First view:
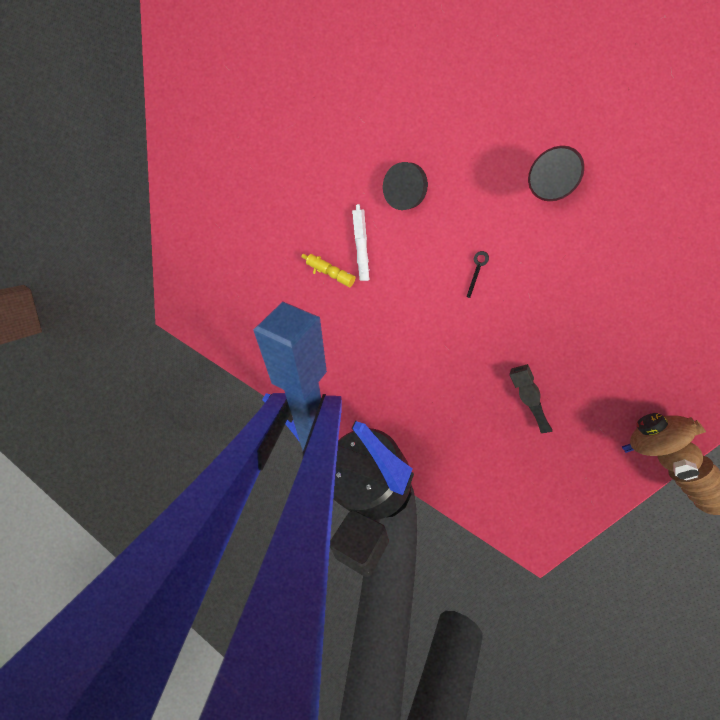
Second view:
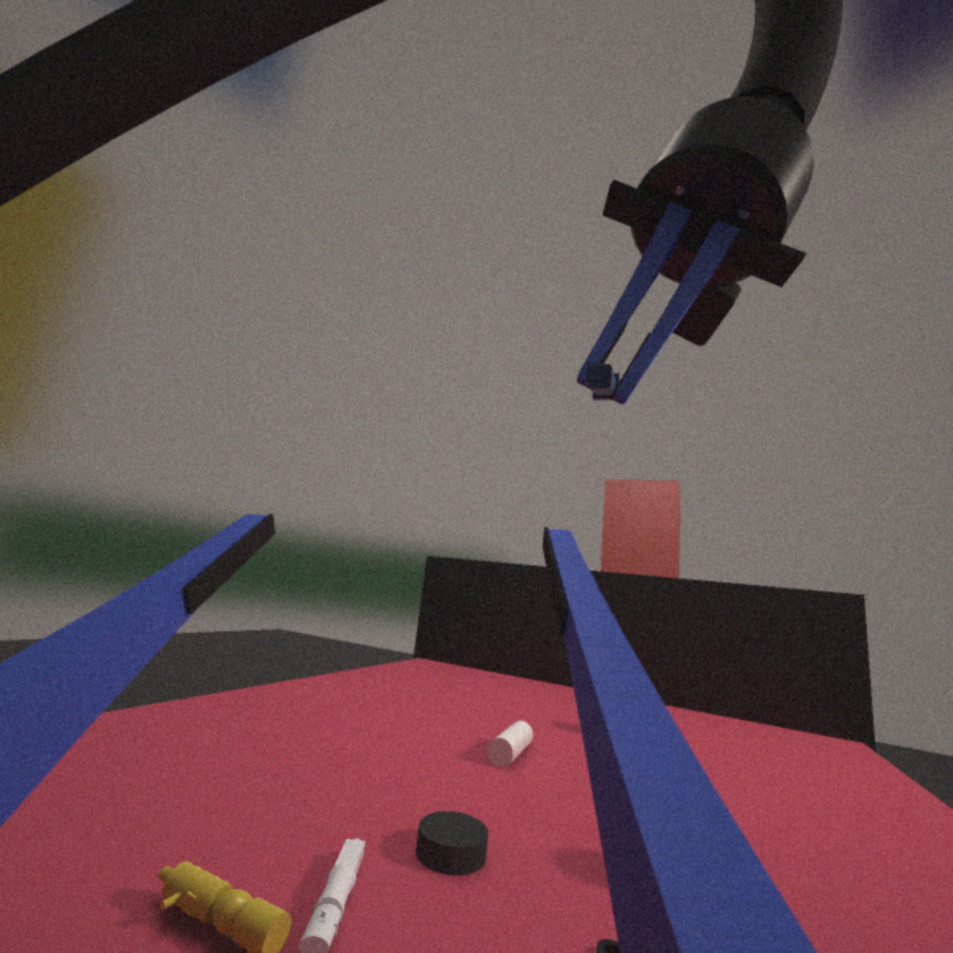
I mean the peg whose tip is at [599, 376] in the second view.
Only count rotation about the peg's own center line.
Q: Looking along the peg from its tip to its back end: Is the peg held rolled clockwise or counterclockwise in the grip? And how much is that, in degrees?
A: 27° counterclockwise

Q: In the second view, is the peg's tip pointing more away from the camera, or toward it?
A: Toward

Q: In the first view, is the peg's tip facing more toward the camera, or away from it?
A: Away
